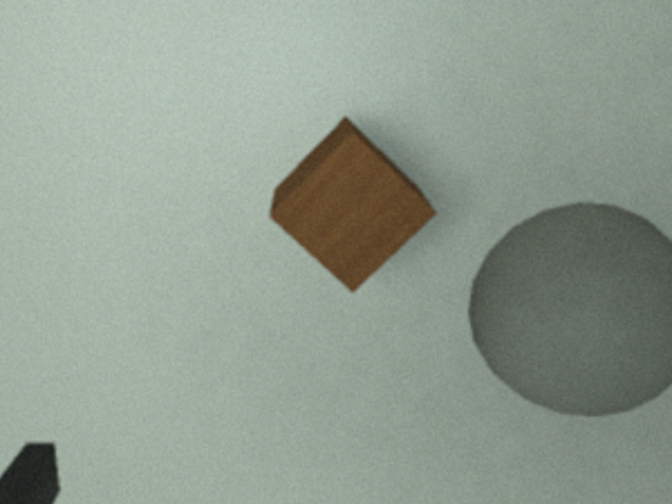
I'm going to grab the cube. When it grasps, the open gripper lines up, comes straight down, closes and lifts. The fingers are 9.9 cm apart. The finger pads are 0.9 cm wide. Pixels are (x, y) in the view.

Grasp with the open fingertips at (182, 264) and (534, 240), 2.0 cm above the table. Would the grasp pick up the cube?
No
